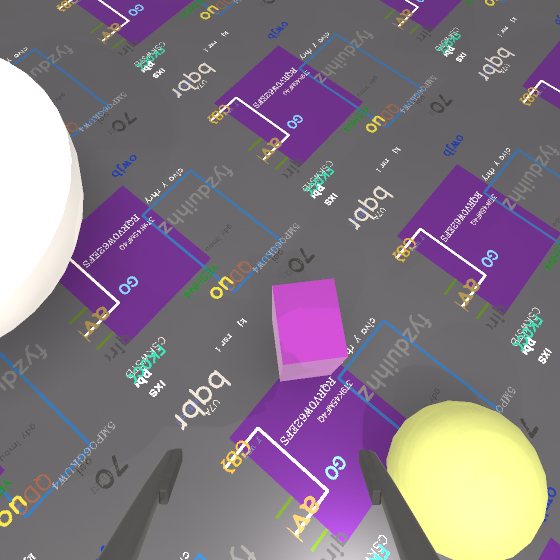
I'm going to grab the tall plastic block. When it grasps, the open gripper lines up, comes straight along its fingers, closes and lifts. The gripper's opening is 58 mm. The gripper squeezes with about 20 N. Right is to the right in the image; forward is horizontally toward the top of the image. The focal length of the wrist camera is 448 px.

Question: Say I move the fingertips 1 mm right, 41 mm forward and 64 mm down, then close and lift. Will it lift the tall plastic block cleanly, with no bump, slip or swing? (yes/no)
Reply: no

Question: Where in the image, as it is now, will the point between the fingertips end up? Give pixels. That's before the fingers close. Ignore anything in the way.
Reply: (274, 361)

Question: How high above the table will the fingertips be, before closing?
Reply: 33 mm

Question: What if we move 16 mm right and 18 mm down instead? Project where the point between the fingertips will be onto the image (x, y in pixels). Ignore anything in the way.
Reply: (313, 453)

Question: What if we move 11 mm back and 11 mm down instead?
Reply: (270, 489)

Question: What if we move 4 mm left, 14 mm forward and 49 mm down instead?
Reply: (262, 416)

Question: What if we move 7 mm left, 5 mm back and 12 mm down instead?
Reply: (251, 469)

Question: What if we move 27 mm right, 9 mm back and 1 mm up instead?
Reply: (353, 484)

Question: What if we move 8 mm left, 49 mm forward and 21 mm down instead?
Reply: (252, 323)

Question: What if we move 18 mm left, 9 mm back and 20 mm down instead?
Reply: (221, 478)

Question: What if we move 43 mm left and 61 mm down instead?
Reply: (177, 449)
